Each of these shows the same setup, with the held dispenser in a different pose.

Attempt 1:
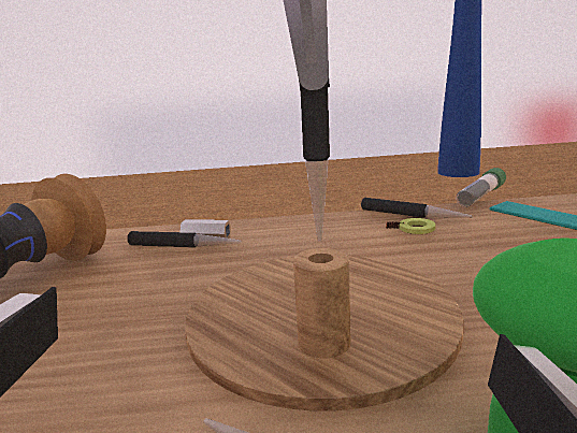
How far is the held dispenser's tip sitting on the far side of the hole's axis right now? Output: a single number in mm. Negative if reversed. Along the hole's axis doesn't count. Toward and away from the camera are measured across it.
6.2
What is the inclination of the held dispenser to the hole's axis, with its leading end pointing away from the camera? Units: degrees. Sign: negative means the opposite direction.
-4.9
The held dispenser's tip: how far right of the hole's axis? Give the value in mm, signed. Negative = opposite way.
-0.2
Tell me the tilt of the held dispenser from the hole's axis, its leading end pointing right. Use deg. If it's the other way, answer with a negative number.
0.0
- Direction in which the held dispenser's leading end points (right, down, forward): [0.06, 0.97, 0.23]

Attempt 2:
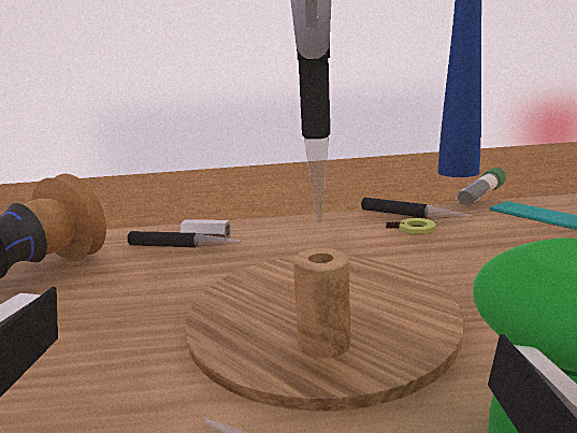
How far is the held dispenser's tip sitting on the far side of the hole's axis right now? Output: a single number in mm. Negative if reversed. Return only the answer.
0.0
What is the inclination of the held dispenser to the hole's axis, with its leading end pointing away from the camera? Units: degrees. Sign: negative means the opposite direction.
0.0
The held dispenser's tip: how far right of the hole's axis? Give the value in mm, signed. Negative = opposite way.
0.0
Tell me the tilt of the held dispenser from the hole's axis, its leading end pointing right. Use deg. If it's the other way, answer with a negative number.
0.0
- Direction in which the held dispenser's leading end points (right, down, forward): [0.07, 0.95, 0.31]

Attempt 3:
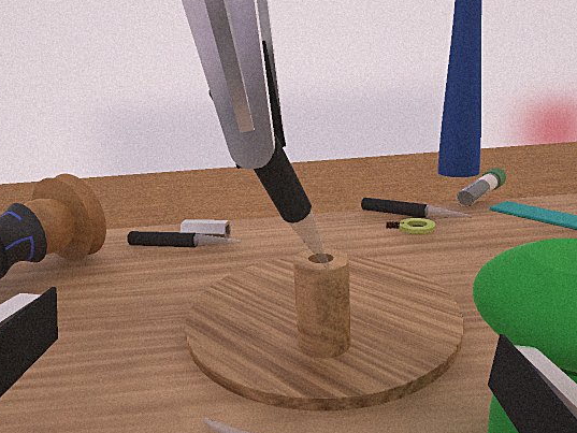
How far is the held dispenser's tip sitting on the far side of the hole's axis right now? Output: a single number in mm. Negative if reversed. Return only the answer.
-8.9
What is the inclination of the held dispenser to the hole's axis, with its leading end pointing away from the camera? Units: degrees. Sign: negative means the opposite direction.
30.6
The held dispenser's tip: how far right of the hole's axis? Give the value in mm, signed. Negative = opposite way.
2.1
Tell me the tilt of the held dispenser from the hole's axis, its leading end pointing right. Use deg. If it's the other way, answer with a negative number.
16.3
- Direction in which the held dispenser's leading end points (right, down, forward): [0.37, 0.62, 0.69]
